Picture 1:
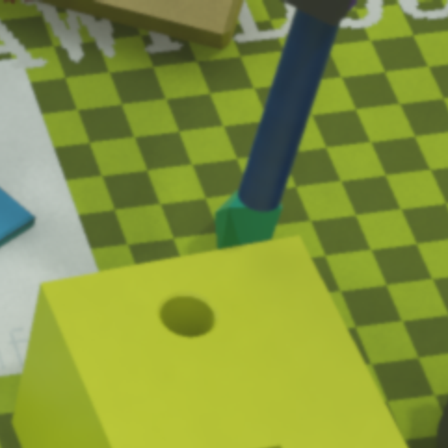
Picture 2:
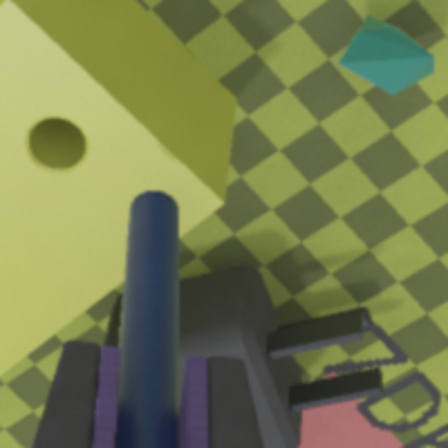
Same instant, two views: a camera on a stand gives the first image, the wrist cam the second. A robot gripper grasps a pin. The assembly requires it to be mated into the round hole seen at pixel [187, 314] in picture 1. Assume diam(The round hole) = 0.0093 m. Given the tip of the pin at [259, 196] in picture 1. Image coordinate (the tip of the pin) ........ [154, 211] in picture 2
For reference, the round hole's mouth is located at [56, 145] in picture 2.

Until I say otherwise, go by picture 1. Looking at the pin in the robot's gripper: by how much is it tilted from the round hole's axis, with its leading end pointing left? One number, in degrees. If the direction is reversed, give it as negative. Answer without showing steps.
+1
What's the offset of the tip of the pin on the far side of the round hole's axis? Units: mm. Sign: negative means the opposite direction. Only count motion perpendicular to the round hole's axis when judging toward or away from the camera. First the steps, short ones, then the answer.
Picture 1: leading end at [259, 196], round hole at [187, 314]
Picture 2: leading end at [154, 211], round hole at [56, 145]
Let g be the gap along the axis, d the offset away from picture 1's camera, and s the offset to the right in picture 1
s ≈ 6.1 mm
In picture 1 it looks 21.5 mm out along the axis: 0.67 g + 0.74 d - 0.01 s = 21.5
In picture 2 it looks 4.1 mm out along the axis: 0.49 g - 0.47 d + 0.73 s = 4.1
Solving: g = 14.6 mm, d = 15.9 mm
Answer: +15.9
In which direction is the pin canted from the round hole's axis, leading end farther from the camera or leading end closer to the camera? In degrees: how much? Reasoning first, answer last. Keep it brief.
Leading end at [259, 196]
30 mm back along its center line: [305, 55]
If it were straight, that would be at [297, 63]
The difference has a component of 10.9 px farther from the camera
At about 4.42 px/mm, that's 10.9 / 4.42 = 2.5 mm
Its rear end leans asin(2.5 / 30) = 5° that way, so its leading end points closer to the camera
Answer: 5° closer
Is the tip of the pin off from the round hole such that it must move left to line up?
Yes
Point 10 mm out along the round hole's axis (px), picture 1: [198, 274]
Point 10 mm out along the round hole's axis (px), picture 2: [45, 176]
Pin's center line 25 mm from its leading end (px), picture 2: [150, 311]
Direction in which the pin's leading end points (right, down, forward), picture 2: [0.11, -0.49, 0.86]
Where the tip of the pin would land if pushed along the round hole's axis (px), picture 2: [164, 164]
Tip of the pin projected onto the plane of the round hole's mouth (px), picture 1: [242, 256]
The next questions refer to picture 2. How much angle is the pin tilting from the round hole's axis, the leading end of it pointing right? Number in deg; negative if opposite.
-5
